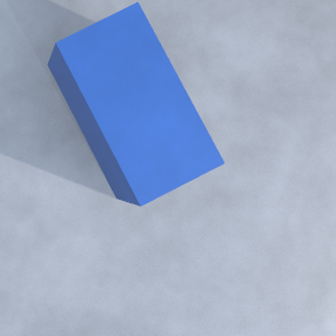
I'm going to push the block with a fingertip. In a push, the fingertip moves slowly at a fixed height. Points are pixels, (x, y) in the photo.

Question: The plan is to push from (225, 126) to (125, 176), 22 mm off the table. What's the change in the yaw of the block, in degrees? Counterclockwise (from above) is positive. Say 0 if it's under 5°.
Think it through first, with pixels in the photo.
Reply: In the photo, it goes mostly left.
The center of mass is at (126, 108). Projected to the push's height, it's at (122, 110).
The push's line passes below the center of mass.
Pushing left, below the center of mass, turns it clockwise.
Answer: -38
